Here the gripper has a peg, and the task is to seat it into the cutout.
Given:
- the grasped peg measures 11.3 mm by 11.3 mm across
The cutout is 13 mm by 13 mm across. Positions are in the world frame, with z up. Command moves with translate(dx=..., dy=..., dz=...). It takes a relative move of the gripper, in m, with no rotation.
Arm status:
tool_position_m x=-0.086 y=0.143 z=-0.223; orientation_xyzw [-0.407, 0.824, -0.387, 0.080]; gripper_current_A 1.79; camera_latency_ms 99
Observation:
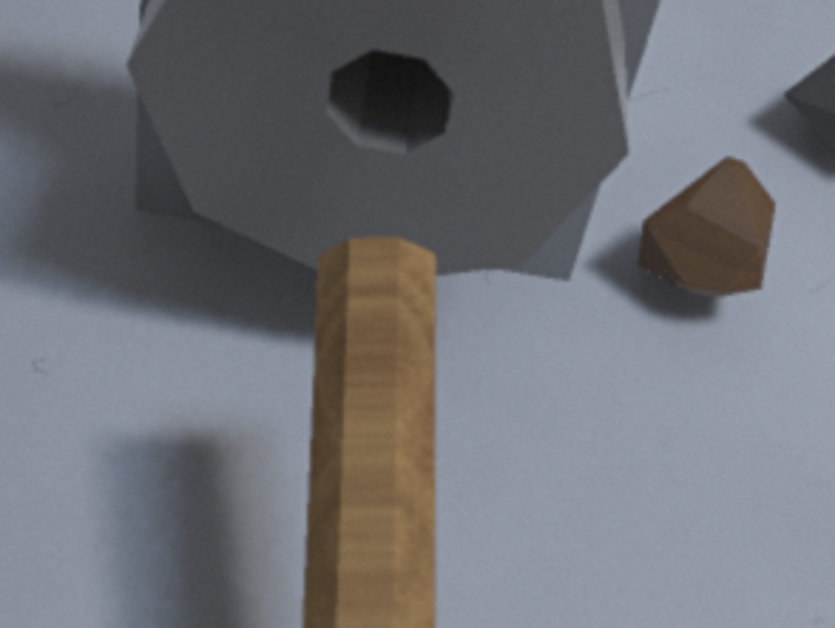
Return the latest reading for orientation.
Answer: [-0.407, 0.824, -0.387, 0.080]
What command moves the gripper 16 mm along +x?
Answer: translate(dx=0.016, dy=0.000, dz=0.000)
